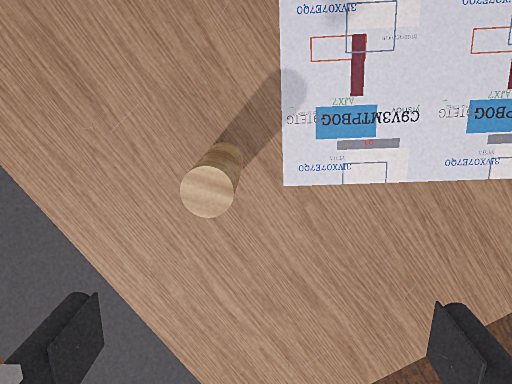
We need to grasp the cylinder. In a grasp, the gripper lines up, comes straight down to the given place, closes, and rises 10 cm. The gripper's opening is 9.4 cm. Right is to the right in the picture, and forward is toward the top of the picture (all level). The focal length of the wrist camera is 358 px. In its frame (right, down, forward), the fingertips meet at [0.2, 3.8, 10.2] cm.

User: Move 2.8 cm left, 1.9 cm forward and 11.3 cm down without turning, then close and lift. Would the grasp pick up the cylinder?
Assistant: Yes

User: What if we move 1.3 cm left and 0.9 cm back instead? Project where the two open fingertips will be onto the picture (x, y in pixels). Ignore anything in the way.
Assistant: [62, 342] and [380, 353]
